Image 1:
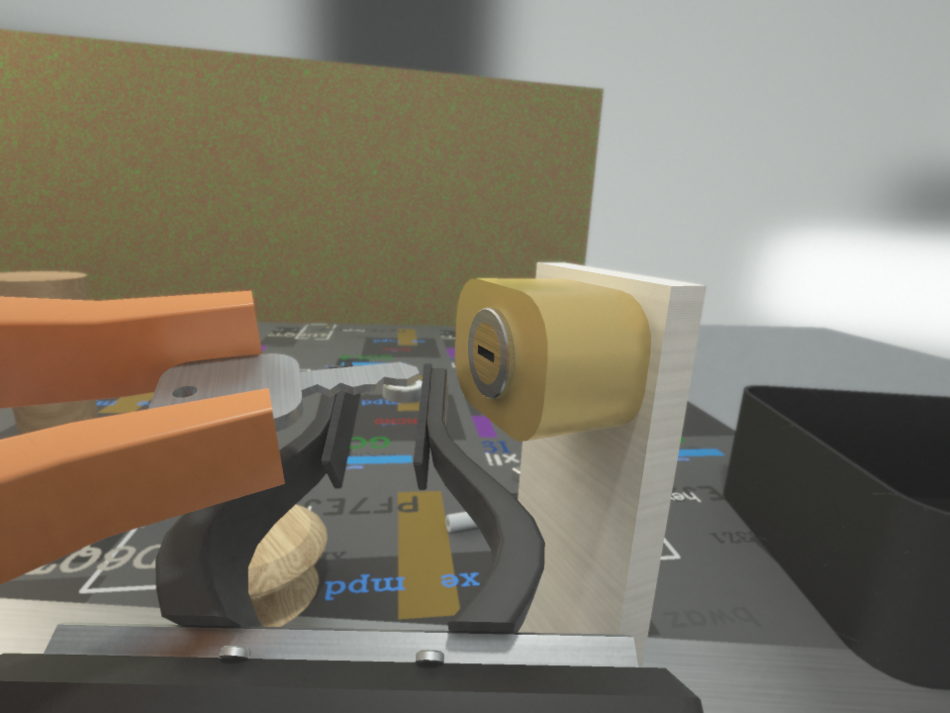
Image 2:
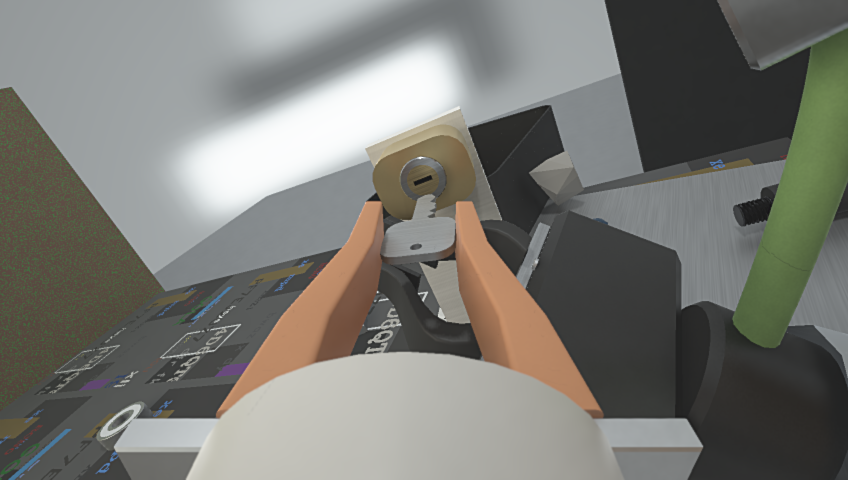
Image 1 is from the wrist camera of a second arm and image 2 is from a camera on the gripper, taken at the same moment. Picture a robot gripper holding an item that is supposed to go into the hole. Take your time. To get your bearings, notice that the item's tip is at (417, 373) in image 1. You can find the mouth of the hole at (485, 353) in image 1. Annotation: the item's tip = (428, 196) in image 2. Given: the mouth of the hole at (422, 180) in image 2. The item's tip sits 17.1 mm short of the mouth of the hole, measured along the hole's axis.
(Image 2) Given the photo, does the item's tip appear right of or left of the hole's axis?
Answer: Right
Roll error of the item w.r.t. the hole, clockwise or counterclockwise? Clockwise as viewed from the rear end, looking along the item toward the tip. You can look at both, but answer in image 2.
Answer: Clockwise
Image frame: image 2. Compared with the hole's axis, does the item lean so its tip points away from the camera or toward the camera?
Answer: Toward
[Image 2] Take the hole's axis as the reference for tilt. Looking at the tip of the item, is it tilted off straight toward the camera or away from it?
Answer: Toward
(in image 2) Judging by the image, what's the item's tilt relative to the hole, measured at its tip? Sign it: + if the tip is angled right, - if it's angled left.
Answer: 2.4°
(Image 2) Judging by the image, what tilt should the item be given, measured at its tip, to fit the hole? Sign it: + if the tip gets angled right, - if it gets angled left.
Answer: -2.4°
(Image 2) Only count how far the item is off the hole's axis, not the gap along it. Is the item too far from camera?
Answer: Yes
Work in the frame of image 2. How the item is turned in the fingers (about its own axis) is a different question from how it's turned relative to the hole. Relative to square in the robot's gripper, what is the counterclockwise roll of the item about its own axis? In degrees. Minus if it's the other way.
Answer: 10.7
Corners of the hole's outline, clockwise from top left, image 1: (478, 344), (494, 353), (494, 363), (477, 353)
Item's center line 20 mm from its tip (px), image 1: (319, 384)
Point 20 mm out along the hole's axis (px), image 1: (401, 359)
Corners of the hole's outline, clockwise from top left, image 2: (413, 181), (430, 174), (432, 179), (415, 186)
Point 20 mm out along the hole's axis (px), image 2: (420, 195)
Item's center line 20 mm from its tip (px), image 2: (423, 218)
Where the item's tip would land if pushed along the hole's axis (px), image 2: (430, 183)
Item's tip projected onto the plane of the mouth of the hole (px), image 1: (489, 367)
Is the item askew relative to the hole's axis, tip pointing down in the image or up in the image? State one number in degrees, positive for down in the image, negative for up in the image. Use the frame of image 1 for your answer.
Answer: -1.5
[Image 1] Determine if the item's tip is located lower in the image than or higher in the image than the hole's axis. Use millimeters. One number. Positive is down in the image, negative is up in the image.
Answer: 3.3
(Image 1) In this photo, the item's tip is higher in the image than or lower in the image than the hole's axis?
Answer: Lower
